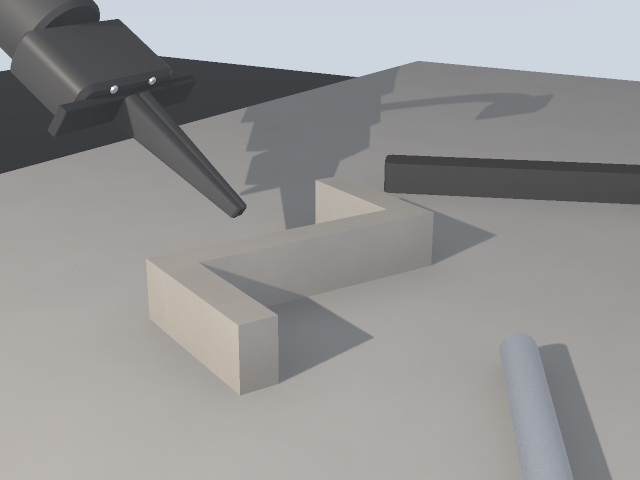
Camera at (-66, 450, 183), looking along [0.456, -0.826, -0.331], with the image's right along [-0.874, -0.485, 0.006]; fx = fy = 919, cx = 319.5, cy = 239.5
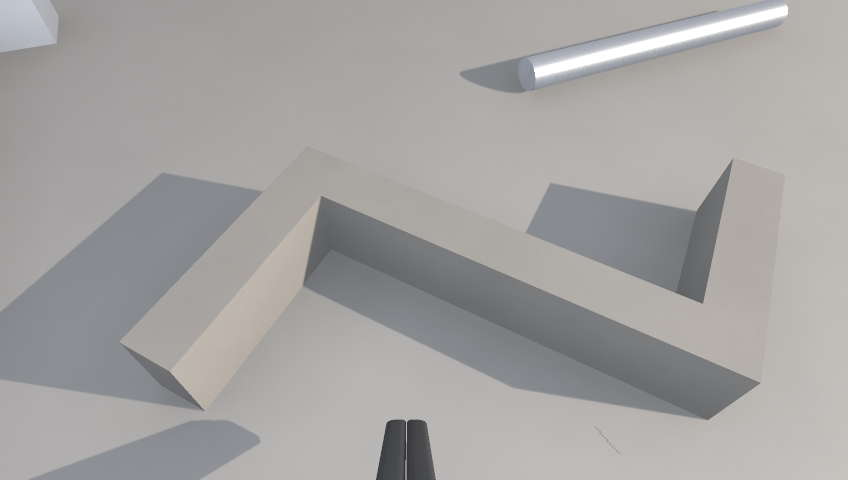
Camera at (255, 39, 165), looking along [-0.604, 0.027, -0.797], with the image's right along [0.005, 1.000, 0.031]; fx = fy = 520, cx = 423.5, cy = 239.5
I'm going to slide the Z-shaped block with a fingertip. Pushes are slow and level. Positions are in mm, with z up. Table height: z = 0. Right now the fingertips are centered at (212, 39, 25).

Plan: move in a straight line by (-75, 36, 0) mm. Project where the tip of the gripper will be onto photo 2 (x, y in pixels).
(513, 214)

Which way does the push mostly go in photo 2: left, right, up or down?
up

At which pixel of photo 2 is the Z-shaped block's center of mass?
(493, 273)

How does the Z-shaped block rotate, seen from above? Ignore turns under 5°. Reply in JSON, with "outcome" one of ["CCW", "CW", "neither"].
{"outcome": "neither"}
